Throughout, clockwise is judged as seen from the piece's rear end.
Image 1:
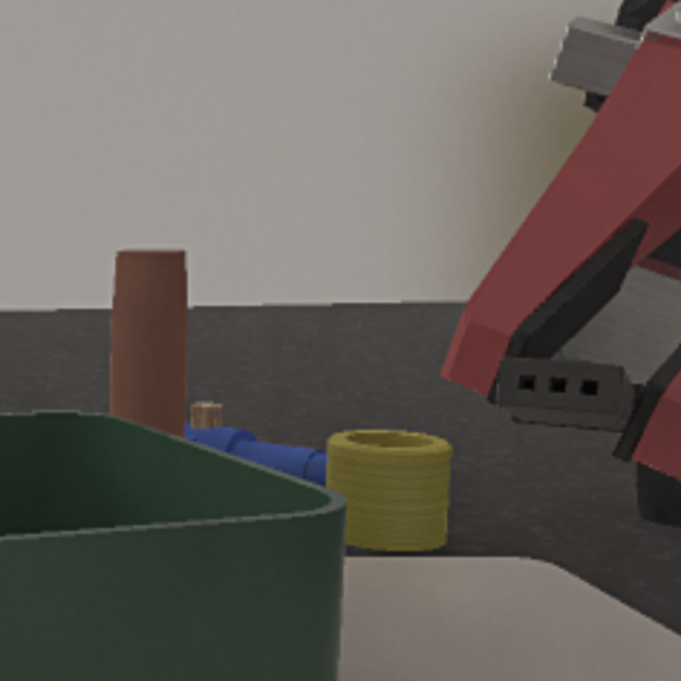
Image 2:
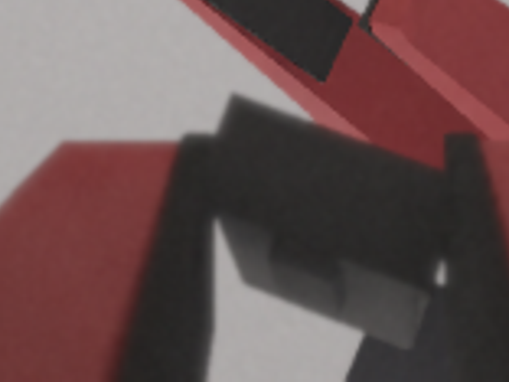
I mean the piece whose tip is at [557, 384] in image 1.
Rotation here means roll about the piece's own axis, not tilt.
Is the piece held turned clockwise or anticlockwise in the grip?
clockwise
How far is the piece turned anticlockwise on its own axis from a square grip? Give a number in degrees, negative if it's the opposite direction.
-20.3
